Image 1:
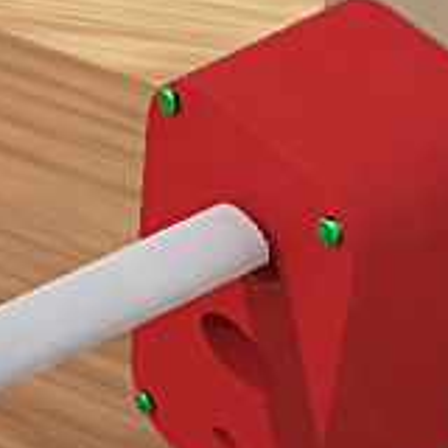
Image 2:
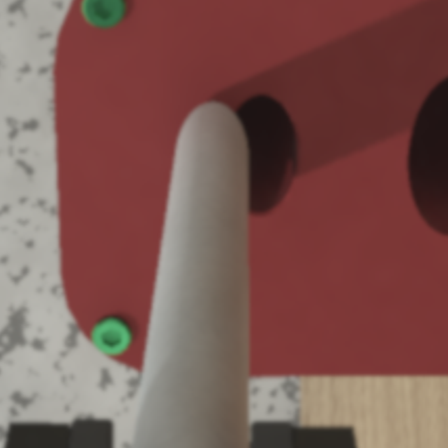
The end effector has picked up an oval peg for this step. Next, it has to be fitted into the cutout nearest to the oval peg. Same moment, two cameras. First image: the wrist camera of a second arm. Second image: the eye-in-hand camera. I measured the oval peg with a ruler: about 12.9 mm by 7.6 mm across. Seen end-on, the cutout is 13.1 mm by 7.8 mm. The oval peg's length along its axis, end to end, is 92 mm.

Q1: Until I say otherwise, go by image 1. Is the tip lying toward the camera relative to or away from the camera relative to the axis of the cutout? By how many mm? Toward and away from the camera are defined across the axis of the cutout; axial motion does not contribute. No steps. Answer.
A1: toward, 4.1 mm
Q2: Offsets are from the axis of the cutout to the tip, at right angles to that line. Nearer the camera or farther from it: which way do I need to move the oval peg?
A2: Farther from it.
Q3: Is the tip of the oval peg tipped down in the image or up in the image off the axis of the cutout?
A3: down
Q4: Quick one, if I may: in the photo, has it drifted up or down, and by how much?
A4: Up, 3.2 mm
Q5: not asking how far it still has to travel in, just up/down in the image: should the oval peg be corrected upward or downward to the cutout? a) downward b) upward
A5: a
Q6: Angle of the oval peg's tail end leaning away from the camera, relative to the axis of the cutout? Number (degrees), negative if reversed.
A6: -1
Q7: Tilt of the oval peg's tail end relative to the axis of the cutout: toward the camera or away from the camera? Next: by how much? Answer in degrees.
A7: toward, 1°
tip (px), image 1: (244, 232)
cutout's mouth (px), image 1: (249, 253)
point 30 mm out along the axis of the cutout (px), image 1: (95, 334)
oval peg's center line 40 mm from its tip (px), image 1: (30, 334)
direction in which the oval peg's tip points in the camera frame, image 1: [0.81, -0.44, 0.39]
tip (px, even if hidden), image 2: (212, 160)
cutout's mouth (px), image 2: (261, 155)
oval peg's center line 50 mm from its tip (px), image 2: (194, 404)
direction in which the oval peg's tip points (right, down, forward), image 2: [0.01, -0.35, 0.94]
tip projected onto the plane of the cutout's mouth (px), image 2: (211, 154)
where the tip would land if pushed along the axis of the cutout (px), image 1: (253, 228)
